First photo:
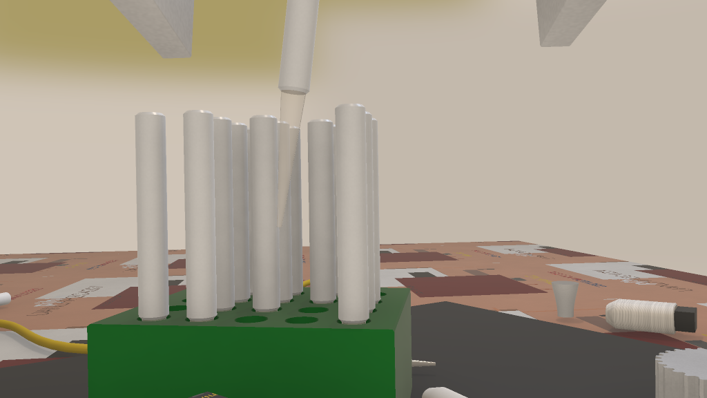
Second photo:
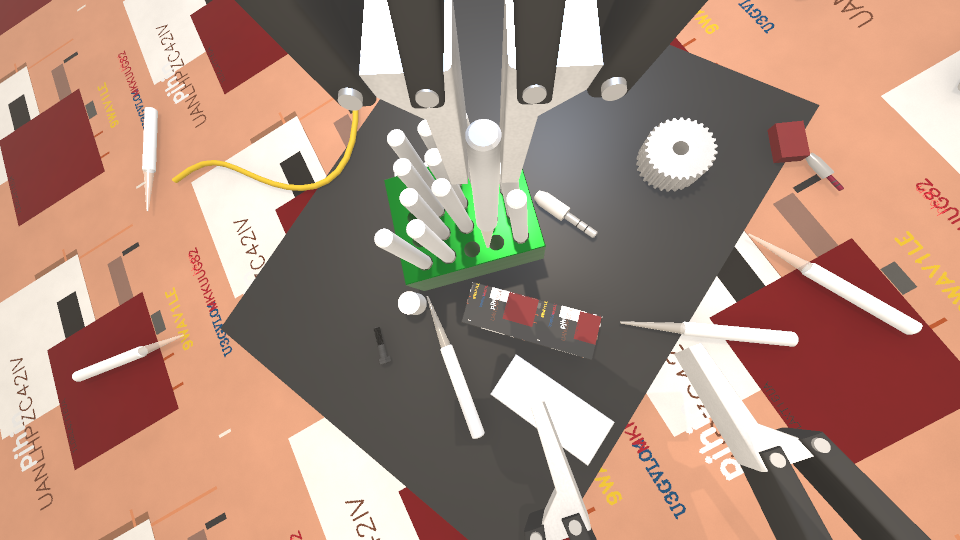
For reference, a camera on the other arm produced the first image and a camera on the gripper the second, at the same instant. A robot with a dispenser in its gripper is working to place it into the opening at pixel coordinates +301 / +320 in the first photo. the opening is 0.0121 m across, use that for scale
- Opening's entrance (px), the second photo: (496, 242)
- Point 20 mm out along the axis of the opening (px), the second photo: (493, 235)

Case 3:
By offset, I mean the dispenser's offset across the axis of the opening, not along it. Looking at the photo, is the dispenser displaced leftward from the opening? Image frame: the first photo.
Yes

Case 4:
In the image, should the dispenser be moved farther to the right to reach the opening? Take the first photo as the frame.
Yes
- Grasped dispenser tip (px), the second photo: (487, 246)

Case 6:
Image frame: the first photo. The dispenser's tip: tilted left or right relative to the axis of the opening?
Left

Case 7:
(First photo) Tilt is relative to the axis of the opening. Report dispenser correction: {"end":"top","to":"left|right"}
{"end":"top","to":"left"}
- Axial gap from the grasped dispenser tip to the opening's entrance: 33 mm
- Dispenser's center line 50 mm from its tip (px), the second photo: (486, 218)
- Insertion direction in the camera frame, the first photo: [0.02, 1.00, 0.00]
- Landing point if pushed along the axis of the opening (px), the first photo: (280, 326)
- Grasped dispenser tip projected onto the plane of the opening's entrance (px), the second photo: (493, 257)

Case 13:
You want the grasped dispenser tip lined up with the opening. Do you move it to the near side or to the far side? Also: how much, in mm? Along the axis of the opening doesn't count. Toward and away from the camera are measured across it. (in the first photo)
Far side, 9 mm

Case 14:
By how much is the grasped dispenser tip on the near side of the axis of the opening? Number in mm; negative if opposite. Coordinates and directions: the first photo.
+9
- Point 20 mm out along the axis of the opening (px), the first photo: (300, 263)
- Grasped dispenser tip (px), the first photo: (279, 227)

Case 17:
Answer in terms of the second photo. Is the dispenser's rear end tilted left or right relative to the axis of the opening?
Right

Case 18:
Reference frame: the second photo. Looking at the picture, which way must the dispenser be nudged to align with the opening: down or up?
Up

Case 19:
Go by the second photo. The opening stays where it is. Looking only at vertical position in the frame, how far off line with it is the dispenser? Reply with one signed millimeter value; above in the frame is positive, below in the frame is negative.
-11 mm
